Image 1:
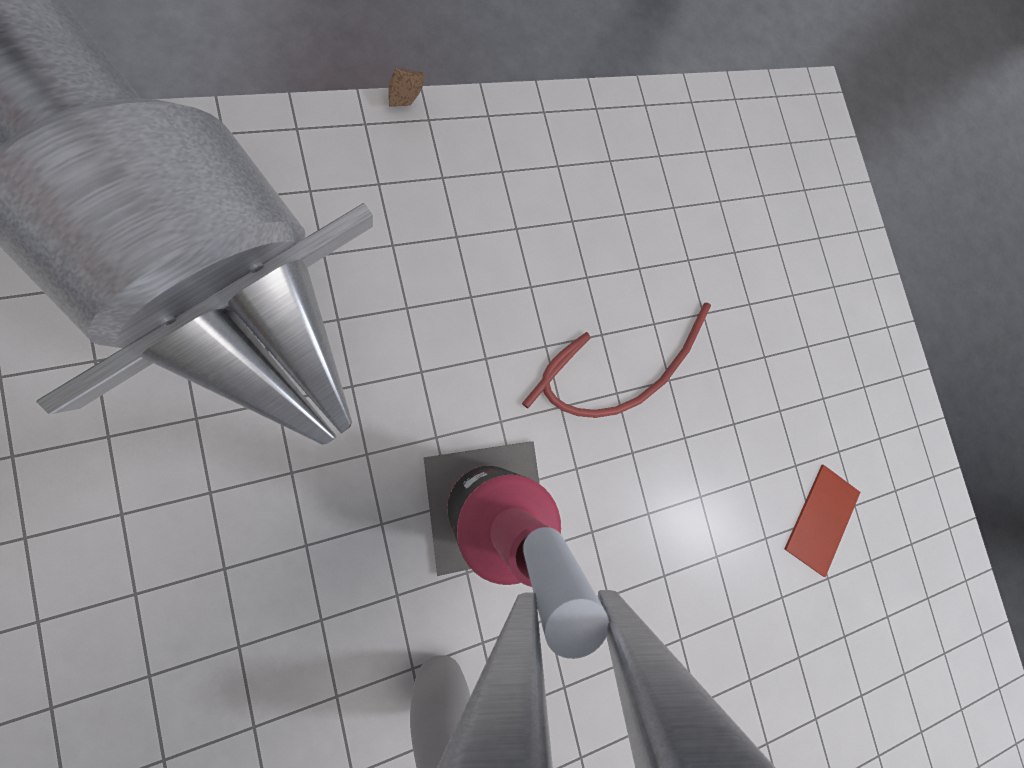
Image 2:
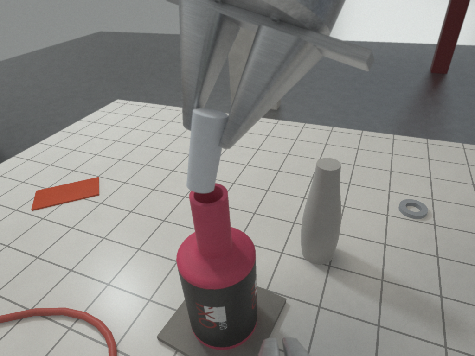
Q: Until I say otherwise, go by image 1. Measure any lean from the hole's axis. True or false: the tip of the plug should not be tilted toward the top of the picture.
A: True
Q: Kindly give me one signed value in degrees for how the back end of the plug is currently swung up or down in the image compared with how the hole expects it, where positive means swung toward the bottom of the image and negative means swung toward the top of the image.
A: +16°
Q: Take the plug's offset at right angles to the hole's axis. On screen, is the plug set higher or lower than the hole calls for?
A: higher
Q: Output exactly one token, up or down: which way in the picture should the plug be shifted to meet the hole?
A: down
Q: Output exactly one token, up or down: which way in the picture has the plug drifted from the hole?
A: up
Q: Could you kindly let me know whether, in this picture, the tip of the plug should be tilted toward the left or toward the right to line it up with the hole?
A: The tip should be tilted toward the left.
